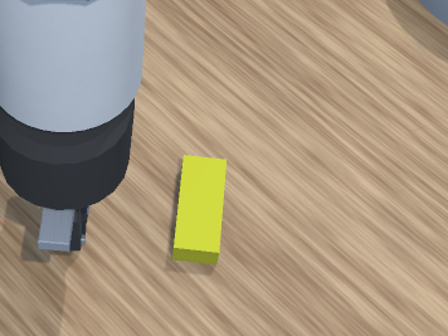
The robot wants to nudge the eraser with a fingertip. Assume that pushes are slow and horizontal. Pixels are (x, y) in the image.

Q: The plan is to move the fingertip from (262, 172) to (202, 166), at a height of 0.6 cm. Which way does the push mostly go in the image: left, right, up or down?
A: left

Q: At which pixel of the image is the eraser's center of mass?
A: (199, 208)

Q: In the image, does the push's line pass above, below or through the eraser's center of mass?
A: Above it

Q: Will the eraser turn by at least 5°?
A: Yes
